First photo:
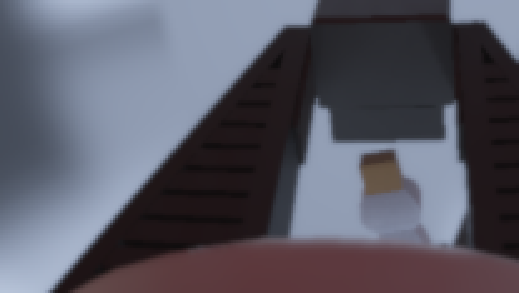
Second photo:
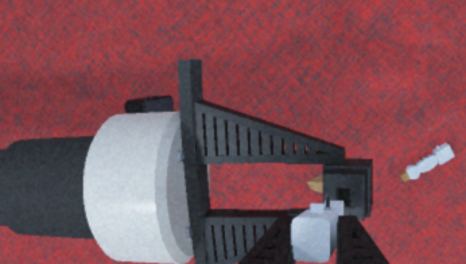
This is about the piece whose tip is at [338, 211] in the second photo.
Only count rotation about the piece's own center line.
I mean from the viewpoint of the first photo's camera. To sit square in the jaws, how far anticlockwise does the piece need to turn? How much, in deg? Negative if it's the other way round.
-2
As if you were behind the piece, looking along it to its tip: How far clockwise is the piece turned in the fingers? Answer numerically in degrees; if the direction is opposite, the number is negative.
2
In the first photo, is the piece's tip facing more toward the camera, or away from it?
Toward
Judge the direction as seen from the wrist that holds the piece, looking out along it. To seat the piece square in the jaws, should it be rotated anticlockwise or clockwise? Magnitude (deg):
2° anticlockwise
